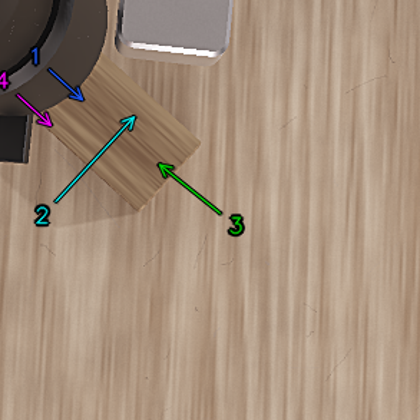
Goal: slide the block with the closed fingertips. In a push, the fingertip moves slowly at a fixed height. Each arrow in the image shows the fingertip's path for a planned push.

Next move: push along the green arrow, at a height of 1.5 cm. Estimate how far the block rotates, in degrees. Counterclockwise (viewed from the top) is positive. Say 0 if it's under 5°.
0
